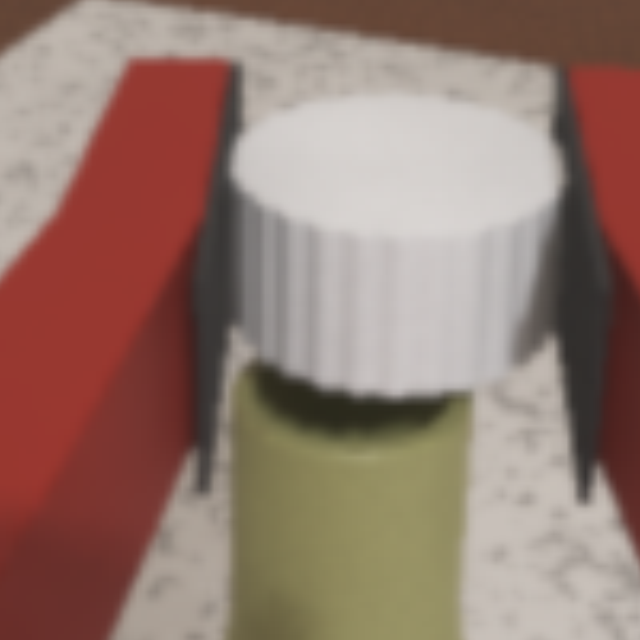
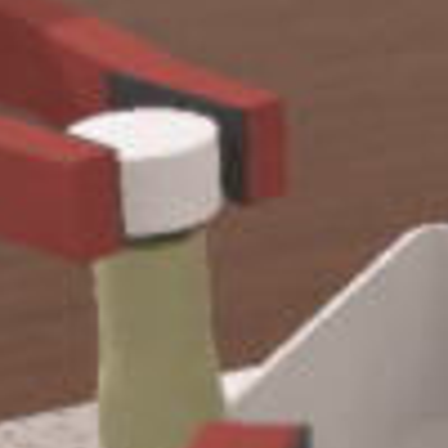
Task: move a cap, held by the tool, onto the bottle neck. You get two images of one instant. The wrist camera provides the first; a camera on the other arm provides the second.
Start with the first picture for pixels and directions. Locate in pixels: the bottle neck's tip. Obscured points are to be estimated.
[352, 388]
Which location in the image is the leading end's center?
[393, 310]
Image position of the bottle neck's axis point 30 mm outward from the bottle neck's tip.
[361, 31]
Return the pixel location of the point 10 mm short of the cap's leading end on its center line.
[397, 195]
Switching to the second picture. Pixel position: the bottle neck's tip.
[148, 227]
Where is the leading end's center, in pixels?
[143, 207]
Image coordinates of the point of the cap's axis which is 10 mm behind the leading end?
[140, 150]
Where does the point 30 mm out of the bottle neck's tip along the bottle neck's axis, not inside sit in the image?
[137, 57]
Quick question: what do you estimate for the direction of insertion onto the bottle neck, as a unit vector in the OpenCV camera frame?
[0.00, 0.86, 0.51]
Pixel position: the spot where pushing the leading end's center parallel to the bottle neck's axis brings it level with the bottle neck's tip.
[146, 237]
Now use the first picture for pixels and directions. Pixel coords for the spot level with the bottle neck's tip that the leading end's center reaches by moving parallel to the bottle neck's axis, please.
[391, 368]
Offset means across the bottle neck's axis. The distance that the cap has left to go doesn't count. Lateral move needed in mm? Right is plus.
-3 mm
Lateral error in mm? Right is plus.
3 mm
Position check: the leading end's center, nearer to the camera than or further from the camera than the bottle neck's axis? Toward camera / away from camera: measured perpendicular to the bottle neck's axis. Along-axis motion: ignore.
Further
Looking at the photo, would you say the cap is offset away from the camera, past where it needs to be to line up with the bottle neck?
Yes
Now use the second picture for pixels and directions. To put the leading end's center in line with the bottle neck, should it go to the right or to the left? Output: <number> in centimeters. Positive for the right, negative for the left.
0.0
